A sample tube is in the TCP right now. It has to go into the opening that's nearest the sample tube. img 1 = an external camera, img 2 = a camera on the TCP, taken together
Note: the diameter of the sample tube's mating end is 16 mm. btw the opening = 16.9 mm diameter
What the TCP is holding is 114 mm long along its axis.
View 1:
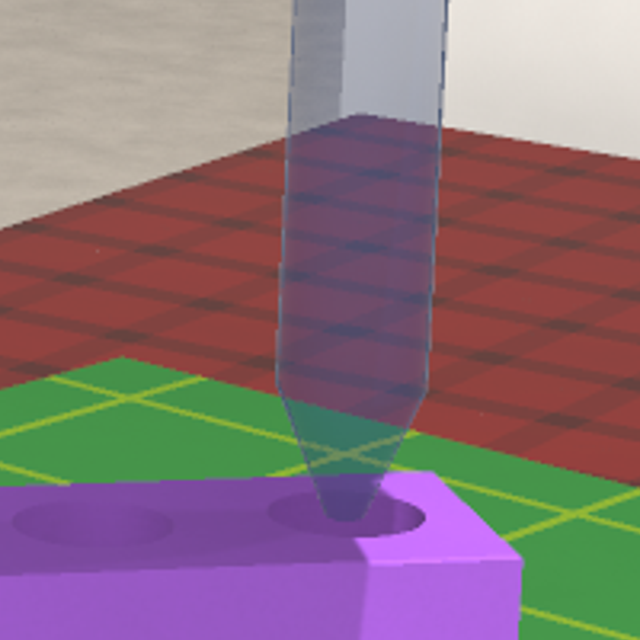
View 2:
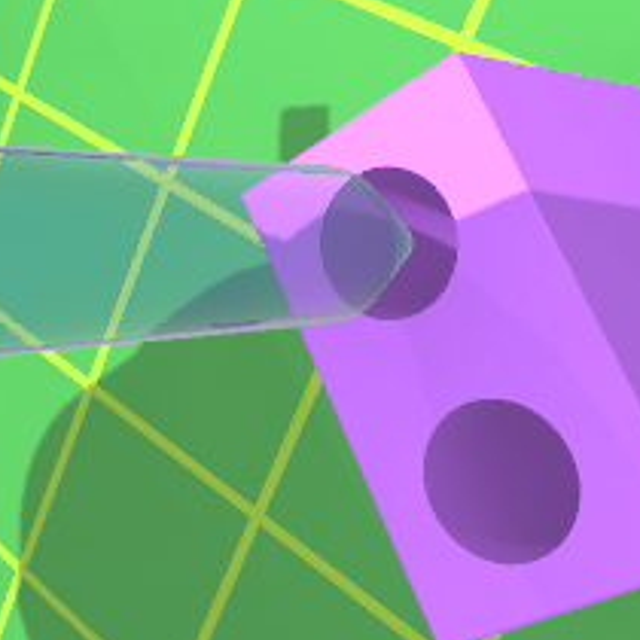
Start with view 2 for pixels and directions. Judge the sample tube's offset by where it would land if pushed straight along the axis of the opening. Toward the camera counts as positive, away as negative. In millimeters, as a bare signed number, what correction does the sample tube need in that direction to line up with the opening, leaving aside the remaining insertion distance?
-1.3
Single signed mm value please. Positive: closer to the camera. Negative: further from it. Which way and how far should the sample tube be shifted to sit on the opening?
-1.3
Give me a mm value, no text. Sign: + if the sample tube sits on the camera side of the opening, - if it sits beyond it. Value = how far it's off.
1.3
